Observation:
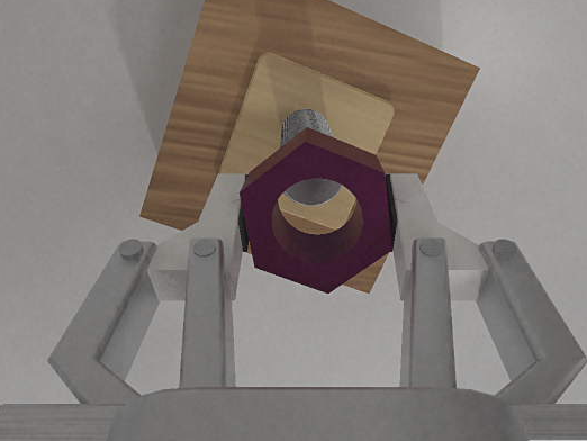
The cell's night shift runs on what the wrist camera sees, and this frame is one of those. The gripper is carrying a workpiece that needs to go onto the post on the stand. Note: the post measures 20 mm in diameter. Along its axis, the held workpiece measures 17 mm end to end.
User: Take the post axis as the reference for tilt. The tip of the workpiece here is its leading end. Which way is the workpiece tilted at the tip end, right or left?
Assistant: Right
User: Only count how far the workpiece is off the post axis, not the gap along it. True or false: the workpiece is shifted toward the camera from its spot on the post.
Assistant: False
